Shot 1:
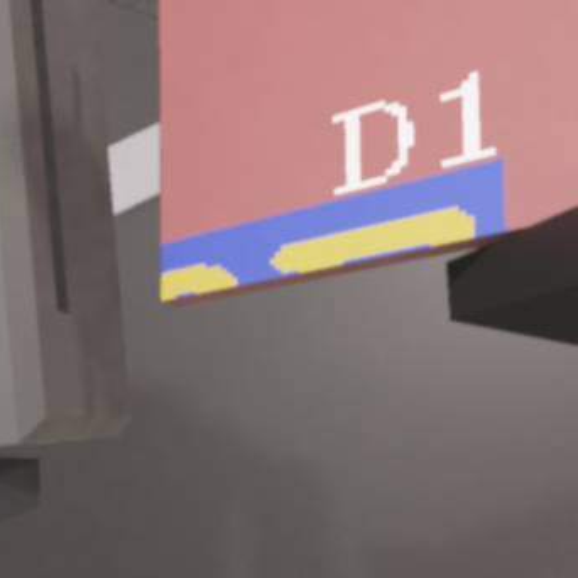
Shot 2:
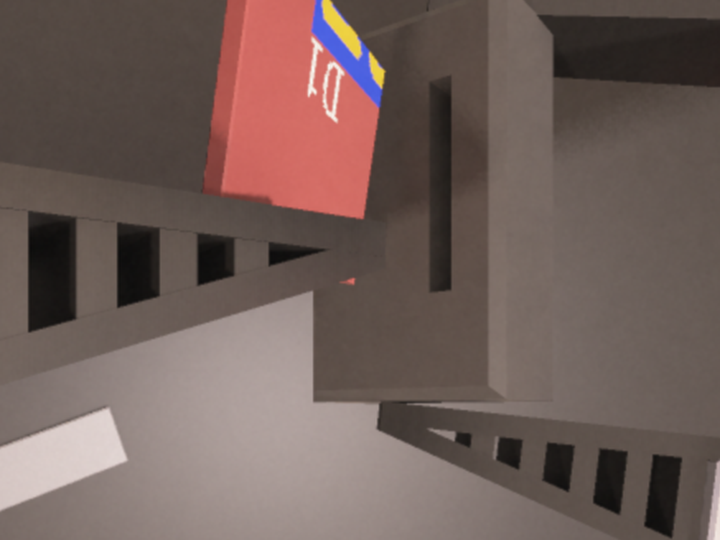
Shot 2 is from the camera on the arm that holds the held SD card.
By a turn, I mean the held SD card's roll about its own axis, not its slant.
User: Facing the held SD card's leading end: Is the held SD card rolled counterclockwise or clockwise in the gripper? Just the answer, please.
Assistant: counterclockwise
